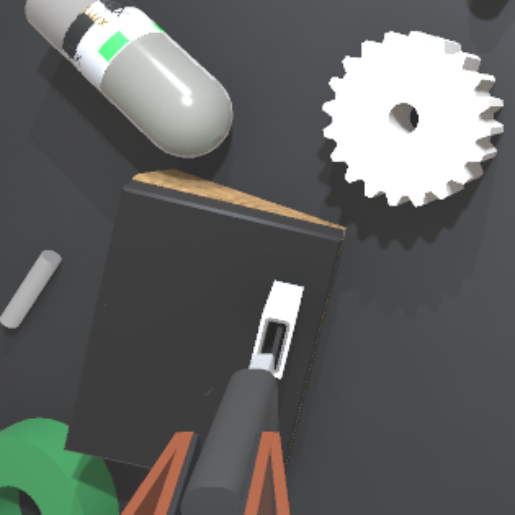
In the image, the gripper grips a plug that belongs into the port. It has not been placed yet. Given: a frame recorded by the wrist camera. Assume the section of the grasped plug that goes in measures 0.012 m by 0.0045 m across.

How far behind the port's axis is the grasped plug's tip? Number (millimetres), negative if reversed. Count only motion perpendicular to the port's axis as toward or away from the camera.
-0.9
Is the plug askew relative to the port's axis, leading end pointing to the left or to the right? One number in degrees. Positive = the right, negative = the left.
1
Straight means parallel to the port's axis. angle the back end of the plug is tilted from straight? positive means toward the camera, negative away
-5°
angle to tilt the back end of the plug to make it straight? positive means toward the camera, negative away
+5°
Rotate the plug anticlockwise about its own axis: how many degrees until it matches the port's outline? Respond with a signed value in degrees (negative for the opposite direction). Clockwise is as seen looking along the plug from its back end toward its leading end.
-14
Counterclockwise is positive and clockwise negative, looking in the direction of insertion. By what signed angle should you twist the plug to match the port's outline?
-14°
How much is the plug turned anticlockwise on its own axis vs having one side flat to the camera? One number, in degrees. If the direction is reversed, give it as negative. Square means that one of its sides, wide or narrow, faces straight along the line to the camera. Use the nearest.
18
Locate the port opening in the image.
(272, 345)
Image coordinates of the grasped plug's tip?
(264, 378)
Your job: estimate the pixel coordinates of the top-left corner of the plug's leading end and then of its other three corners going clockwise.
(253, 353), (273, 353), (274, 402), (255, 402)
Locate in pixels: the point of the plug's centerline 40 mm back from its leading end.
(226, 496)
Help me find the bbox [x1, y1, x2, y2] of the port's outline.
[257, 320, 287, 370]
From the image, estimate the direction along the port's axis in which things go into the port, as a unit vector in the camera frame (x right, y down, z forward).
[-0.04, -0.10, 0.99]
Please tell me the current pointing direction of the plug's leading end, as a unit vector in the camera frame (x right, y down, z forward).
[0.00, -0.17, 0.98]
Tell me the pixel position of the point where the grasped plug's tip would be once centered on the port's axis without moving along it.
(261, 381)
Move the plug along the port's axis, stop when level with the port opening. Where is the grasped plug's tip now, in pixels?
(274, 342)
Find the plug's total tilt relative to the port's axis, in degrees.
5°
